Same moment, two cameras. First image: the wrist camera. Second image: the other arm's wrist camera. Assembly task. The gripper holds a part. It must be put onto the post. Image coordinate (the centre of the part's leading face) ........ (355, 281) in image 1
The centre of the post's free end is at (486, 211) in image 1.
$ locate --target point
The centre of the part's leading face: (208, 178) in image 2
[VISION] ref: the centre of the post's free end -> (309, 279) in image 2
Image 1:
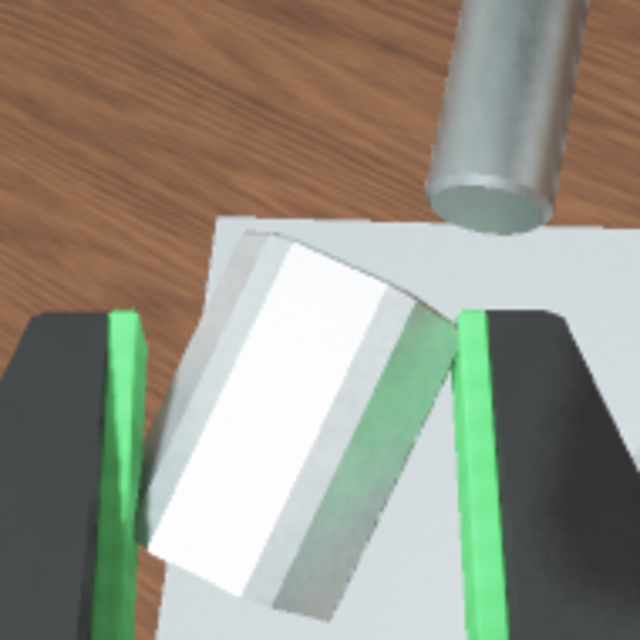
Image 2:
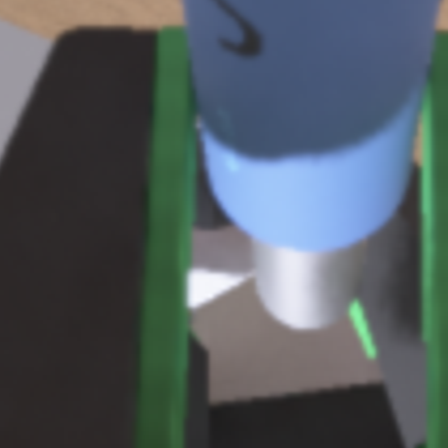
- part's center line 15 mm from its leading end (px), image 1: (253, 497)
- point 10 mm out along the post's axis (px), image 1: (455, 380)
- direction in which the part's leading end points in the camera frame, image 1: [0.43, -0.90, 0.00]
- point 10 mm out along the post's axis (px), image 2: (308, 320)
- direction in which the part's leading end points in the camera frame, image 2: [0.29, -0.16, -0.94]
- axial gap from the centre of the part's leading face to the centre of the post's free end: 2 mm
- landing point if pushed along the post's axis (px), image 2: (206, 166)
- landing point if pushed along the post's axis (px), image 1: (362, 246)
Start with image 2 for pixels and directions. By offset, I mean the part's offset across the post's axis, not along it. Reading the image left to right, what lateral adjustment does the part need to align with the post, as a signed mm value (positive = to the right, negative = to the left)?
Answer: +6 mm
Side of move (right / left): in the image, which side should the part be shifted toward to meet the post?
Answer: Right
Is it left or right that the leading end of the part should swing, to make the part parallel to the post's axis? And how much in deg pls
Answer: left, 14 degrees
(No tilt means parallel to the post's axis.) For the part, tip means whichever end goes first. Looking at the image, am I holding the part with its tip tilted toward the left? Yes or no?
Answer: No
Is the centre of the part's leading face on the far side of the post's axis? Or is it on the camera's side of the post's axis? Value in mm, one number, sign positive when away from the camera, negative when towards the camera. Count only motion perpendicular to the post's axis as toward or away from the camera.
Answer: 9
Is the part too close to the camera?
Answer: No.
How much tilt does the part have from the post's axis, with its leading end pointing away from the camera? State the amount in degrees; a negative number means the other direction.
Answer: -12
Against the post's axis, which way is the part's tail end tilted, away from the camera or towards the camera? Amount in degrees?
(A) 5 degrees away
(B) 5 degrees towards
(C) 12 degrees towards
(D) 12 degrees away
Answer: D
